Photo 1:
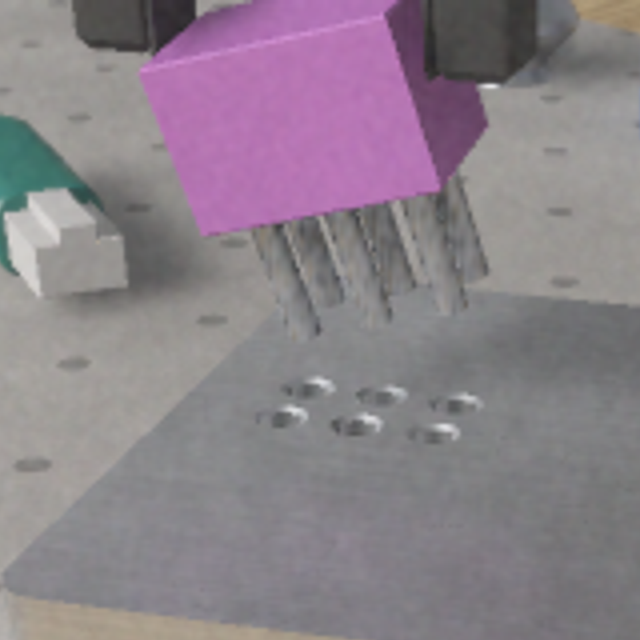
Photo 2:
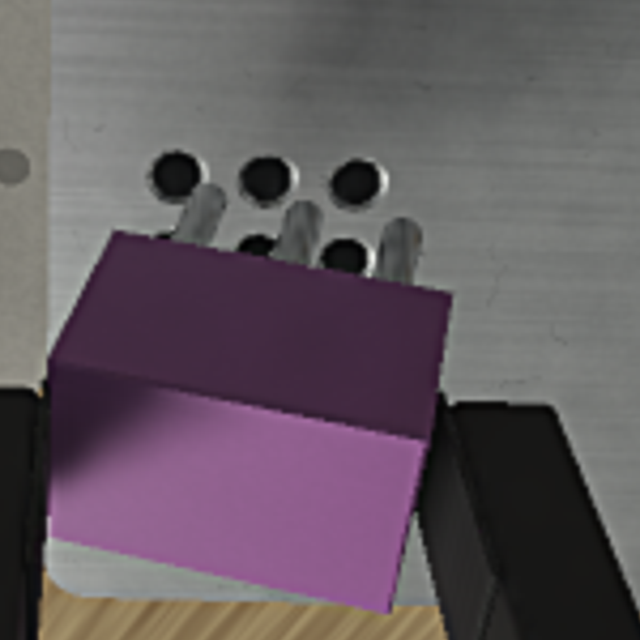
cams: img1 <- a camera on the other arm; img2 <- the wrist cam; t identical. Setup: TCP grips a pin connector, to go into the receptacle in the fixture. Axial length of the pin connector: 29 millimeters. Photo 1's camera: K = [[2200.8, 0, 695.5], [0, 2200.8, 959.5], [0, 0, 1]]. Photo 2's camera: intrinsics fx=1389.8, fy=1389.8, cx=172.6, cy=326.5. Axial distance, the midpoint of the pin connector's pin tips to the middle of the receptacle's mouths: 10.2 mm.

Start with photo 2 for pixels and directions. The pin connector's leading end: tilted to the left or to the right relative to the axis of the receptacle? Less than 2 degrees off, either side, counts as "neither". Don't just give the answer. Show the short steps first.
Leading end at (299, 256)
20 mm back along its center line: (250, 410)
If it were straight, that would be at (327, 401)
The difference has a component of 77.8 px to the left
At about 14.01 px/mm, that's 77.8 / 14.01 = 5.6 mm
Its tail end leans asin(5.6 / 20) = 16° that way, so its leading end points to the right
So: Right
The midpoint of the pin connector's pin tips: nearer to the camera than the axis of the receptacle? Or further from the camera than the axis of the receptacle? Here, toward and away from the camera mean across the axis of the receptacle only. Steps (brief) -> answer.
Photo 2: leading end at (299, 256), receptacle at (263, 220)
Photo 1: leading end at (391, 305), receptacle at (369, 410)
Let g be the gap along the axis, d the offset away from photo 2's camera, and s the offset to the right in photo 2
s ≈ 2.6 mm
In photo 2 it looks 3.4 mm out along the axis: 0.5 g + 0.87 d - 0.02 s = 3.4
In photo 1 it looks 10.1 mm out along the axis: 0.93 g - 0.37 d - 0.03 s = 10.1
Solving: g = 10.2 mm, d = -1.9 mm
So: Nearer
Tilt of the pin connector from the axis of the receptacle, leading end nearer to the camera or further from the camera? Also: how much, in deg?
Nearer, 1 degree
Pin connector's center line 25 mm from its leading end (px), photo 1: (303, 53)
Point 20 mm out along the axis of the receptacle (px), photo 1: (358, 213)
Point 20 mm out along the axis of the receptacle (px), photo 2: (283, 347)
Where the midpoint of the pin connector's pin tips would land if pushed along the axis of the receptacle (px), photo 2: (288, 197)
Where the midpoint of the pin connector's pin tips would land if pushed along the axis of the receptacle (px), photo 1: (396, 403)
